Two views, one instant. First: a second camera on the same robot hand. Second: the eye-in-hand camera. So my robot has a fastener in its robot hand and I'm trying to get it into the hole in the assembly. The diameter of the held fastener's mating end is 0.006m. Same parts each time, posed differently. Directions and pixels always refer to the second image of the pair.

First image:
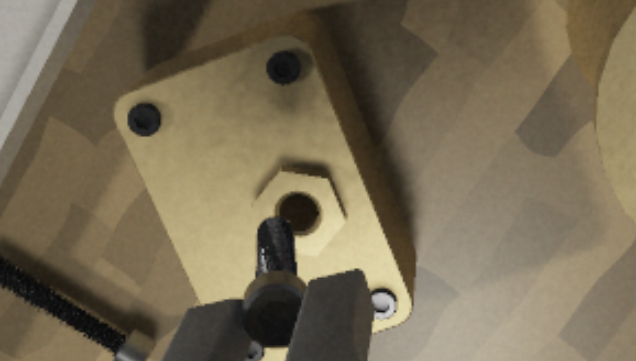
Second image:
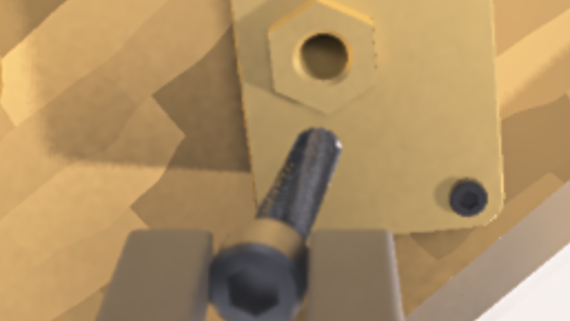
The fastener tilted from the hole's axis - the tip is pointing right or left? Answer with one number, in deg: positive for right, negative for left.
8

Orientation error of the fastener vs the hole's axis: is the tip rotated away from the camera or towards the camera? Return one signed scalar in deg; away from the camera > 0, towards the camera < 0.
1

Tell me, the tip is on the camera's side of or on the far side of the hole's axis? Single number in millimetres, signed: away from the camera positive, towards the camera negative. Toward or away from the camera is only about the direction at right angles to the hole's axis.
4.3

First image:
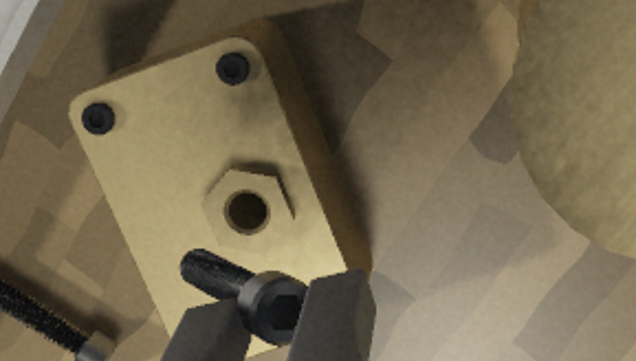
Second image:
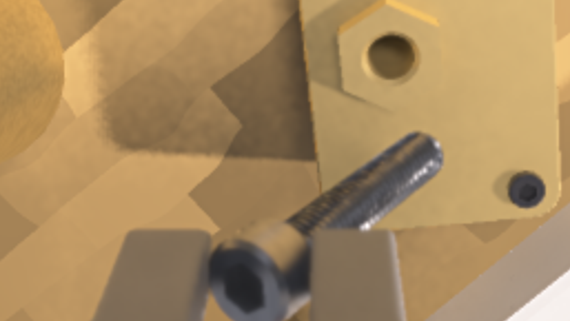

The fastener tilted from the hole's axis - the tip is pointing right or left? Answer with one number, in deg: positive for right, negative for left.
31

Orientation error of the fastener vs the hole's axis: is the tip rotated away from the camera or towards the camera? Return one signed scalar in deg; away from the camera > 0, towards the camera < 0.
8

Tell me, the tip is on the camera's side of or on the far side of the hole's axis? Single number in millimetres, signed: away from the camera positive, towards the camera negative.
0.9

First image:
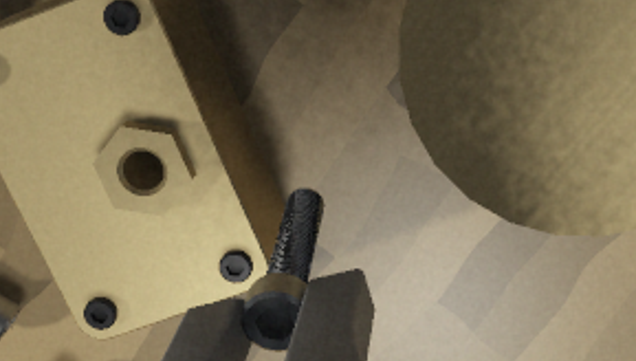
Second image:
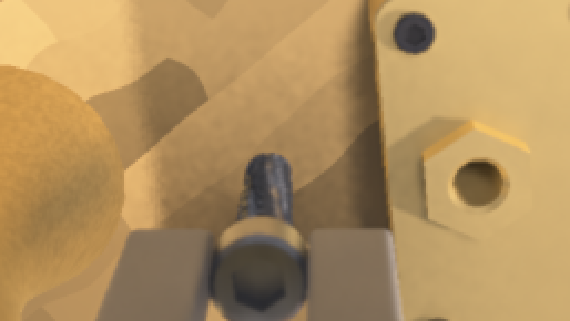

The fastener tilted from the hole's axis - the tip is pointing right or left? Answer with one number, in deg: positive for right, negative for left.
-2

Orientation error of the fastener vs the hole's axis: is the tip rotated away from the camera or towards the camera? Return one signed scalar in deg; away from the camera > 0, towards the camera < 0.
6

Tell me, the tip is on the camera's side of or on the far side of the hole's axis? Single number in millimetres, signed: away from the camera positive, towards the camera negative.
-11.2

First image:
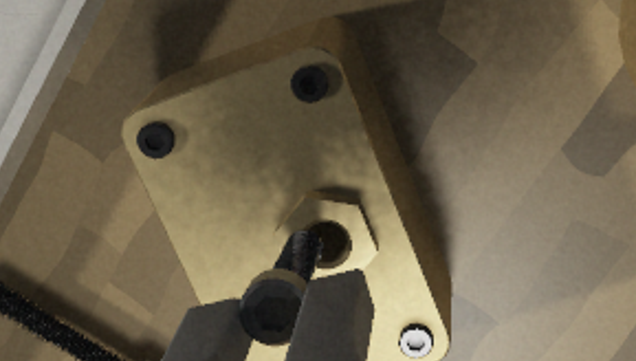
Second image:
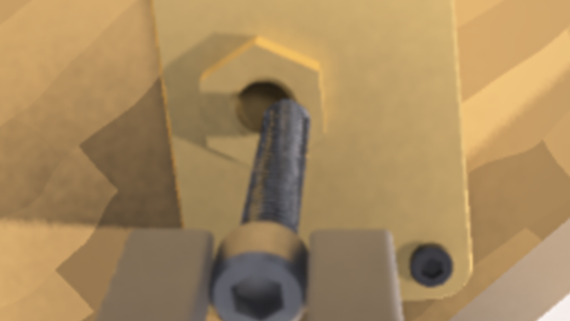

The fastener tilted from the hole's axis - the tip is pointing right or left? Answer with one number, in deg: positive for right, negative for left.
1

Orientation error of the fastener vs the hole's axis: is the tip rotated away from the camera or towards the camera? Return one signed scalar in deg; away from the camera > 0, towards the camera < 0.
-7

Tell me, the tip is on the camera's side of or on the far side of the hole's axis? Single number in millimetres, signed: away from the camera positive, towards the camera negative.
0.5

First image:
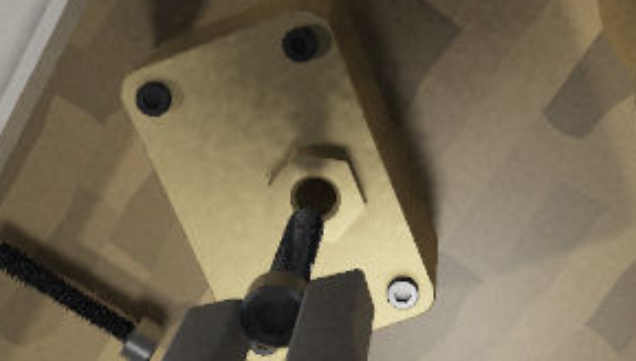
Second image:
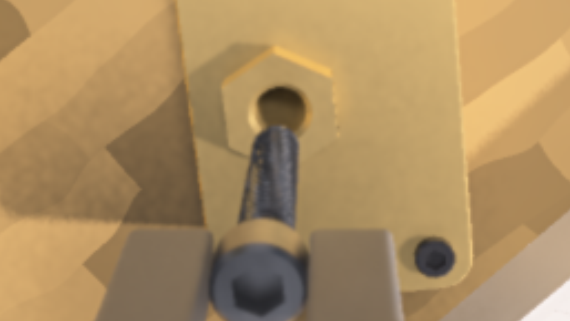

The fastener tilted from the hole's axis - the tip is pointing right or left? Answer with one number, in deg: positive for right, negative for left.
0

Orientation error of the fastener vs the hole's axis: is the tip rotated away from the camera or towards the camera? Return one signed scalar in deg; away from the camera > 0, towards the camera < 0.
0

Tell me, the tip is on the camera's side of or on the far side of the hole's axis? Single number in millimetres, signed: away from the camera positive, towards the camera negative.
0.0

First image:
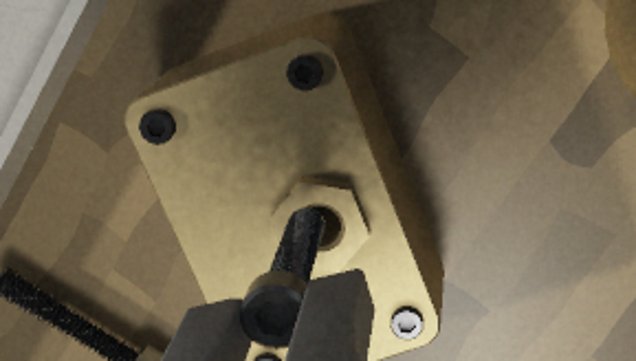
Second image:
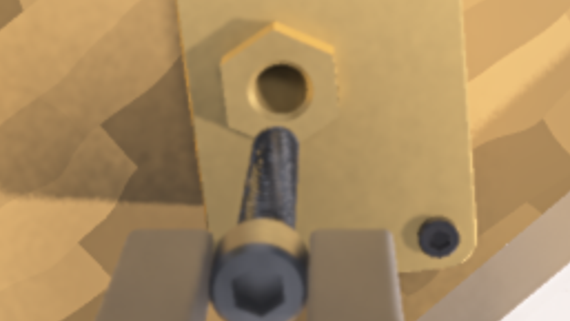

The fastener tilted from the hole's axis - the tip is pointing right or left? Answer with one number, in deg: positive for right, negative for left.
0

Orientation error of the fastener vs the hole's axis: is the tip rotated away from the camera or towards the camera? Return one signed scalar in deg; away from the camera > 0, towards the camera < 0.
1

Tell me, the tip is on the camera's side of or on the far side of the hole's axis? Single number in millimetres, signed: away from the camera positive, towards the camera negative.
3.9
